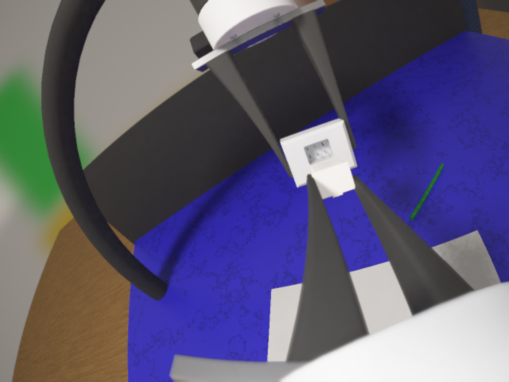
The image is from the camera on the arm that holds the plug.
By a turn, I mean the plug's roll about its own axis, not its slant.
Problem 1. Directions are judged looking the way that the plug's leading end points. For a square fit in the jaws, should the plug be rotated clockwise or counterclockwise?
Clockwise

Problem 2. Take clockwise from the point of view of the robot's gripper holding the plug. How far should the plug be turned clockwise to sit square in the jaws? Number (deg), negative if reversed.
21

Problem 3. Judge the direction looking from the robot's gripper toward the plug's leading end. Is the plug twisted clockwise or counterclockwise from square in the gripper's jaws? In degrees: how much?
Counterclockwise, 21°
